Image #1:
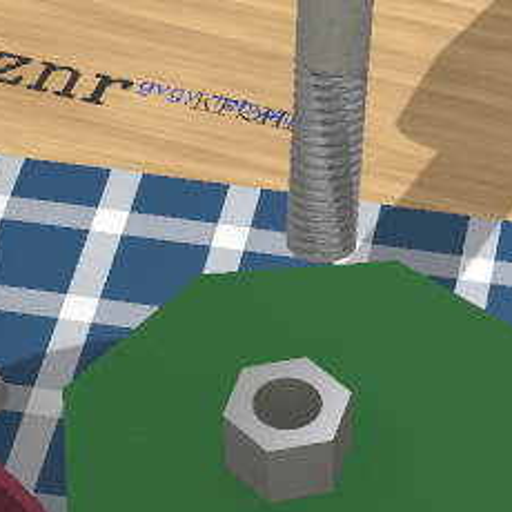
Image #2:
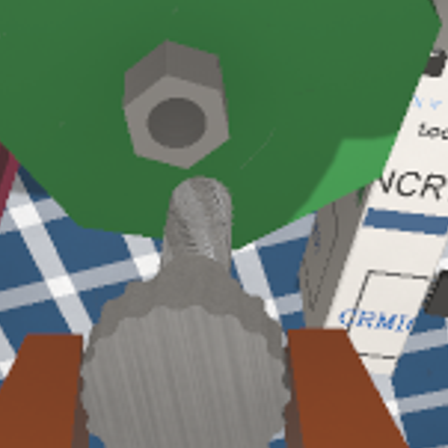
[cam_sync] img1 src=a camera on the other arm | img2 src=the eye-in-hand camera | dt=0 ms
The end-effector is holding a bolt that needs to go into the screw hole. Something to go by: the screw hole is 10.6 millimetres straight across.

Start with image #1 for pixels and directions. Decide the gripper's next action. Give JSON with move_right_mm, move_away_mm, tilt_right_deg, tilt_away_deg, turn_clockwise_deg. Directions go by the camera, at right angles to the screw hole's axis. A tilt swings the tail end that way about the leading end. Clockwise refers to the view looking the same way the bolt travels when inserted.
{"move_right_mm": -5.1, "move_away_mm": -2.3, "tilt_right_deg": -3, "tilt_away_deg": -14, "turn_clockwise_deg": 0}

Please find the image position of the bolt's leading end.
(320, 246)

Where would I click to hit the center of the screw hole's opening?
(287, 403)

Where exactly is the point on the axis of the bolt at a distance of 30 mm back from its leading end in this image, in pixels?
(333, 39)

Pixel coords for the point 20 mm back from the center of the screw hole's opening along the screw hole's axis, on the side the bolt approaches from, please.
(284, 308)

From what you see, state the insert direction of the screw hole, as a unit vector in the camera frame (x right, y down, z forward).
[-0.02, 0.57, 0.82]

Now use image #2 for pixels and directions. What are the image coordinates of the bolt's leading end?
(200, 205)

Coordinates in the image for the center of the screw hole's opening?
(176, 123)

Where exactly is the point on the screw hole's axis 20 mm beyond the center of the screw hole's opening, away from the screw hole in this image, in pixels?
(178, 190)

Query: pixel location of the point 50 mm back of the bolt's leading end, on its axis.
(185, 373)

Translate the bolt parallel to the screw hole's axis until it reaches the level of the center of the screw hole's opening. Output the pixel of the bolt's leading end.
(196, 101)

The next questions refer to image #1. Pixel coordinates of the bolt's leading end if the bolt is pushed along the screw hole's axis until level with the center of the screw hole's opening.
(321, 392)

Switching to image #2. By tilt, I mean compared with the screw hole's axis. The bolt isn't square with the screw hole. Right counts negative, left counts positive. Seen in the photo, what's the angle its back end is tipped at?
3.1°

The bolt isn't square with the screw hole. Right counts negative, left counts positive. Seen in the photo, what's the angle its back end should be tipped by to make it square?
-3.1°

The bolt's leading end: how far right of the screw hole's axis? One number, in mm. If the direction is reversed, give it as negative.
3.6
